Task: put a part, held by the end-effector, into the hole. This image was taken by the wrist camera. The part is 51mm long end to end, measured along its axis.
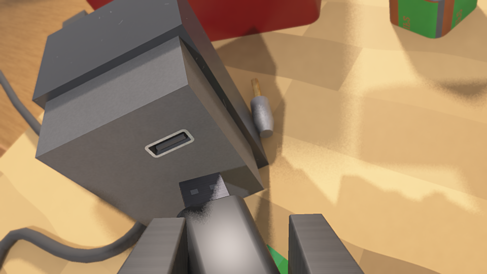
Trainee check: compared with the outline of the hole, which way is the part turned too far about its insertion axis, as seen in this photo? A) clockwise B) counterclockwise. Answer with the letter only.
A

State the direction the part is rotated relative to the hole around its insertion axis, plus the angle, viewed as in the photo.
clockwise, 23°

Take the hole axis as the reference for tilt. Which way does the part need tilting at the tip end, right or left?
Right

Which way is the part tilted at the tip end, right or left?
Left

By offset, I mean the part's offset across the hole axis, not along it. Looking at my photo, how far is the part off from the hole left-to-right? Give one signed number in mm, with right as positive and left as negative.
+7.0 mm

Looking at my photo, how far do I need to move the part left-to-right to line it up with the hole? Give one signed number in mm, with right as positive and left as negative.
-7.0 mm

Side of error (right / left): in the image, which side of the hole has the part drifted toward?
Right

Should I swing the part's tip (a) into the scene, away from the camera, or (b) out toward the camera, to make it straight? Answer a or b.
b

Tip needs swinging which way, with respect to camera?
Toward the camera.

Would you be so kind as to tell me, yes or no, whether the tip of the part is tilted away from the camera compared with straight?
Yes

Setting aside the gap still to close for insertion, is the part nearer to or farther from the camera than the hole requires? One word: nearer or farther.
farther

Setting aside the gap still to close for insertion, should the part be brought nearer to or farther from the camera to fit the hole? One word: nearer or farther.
nearer
